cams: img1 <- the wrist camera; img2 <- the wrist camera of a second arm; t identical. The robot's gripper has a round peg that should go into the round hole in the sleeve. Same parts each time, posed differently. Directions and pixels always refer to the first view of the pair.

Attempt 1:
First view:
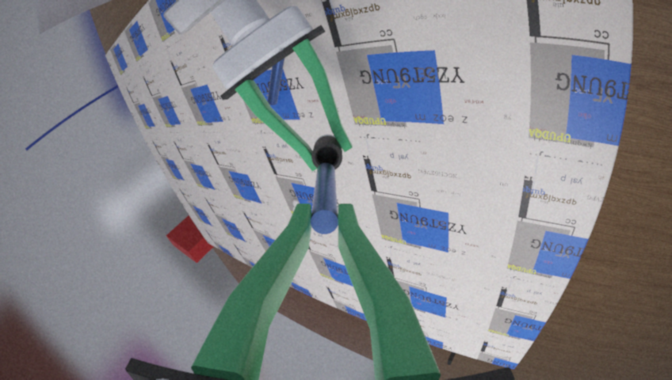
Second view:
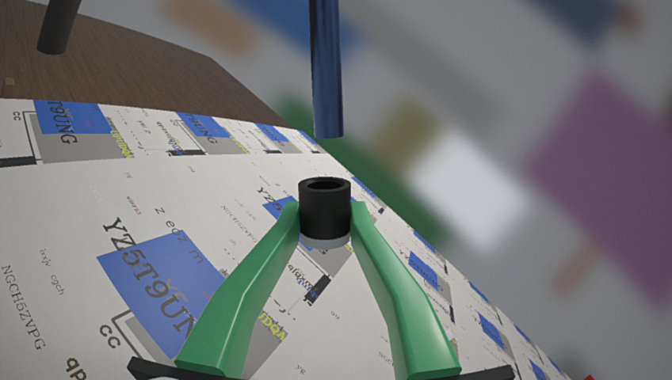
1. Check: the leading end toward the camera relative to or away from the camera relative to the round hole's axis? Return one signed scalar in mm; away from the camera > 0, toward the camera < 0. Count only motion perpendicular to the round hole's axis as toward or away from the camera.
+4.6
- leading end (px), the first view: (326, 171)

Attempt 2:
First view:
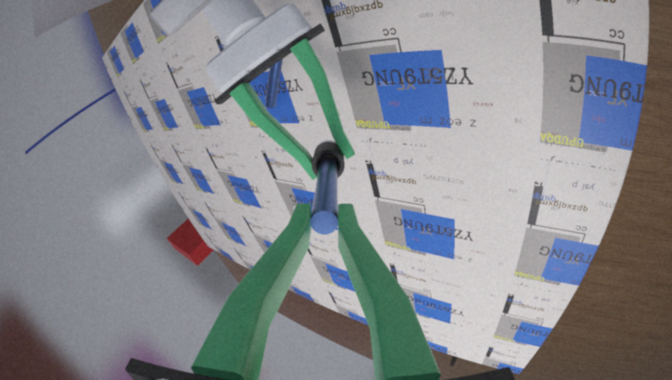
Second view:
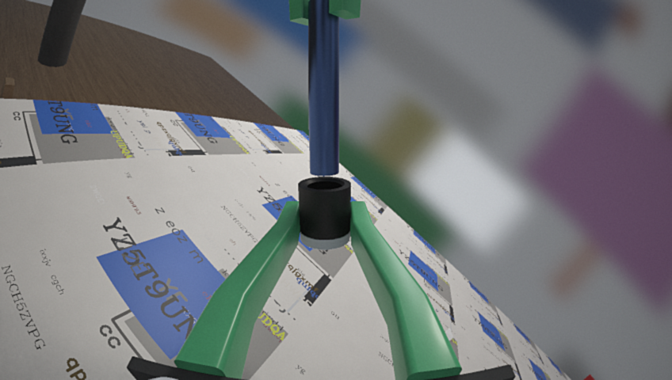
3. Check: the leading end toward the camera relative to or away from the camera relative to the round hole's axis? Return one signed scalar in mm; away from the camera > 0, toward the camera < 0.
0.0
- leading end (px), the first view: (328, 168)

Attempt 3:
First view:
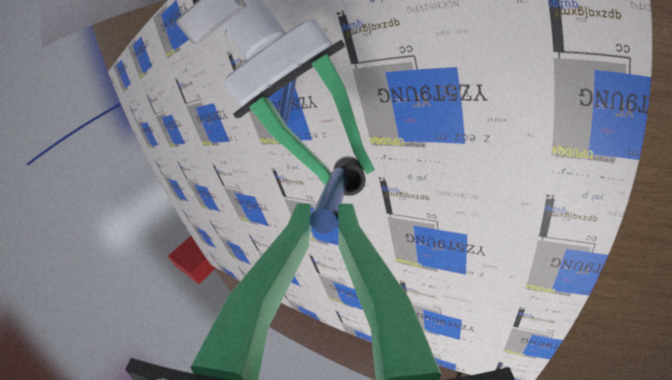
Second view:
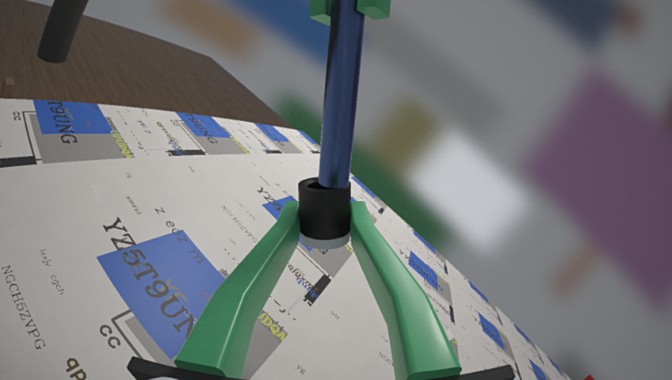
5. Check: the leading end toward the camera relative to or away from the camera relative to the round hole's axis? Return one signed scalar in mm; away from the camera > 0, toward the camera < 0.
-5.5
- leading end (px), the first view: (339, 176)

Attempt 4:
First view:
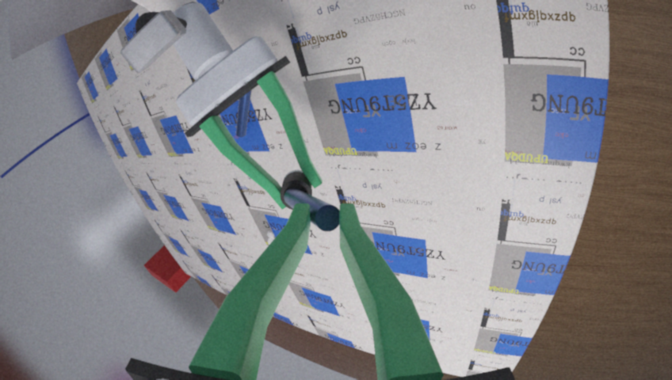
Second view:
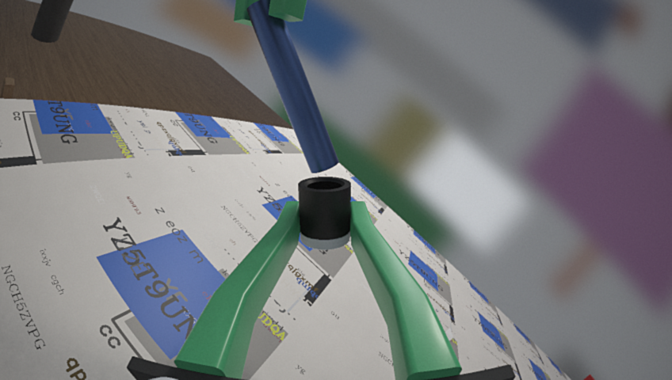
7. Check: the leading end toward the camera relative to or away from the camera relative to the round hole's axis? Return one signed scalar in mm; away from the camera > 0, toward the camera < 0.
-2.2
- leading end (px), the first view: (293, 197)

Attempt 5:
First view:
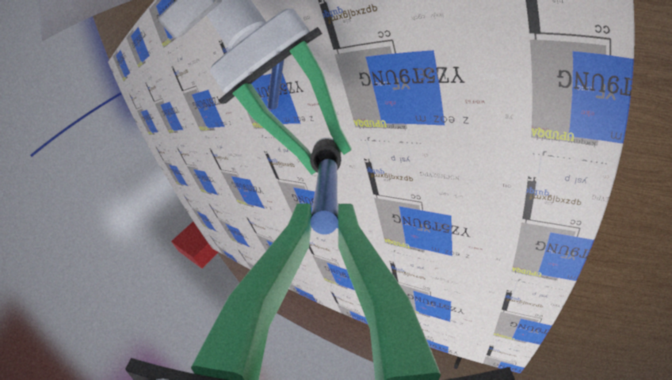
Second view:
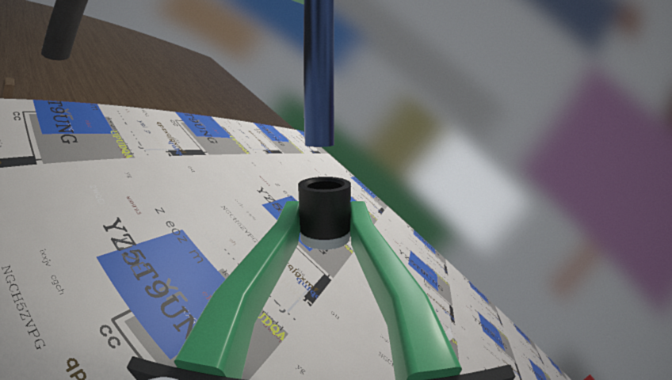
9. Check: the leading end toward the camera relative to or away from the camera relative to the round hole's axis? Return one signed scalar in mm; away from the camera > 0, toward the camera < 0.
-0.5
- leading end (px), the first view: (328, 168)

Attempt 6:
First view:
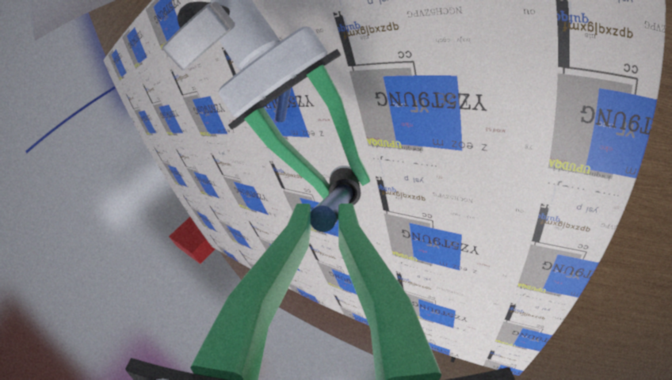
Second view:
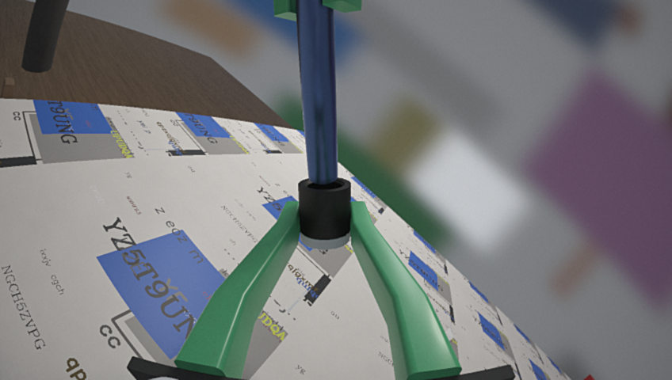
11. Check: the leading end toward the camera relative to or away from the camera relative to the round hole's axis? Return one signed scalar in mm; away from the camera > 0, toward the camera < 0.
-3.1
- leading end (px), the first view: (343, 193)
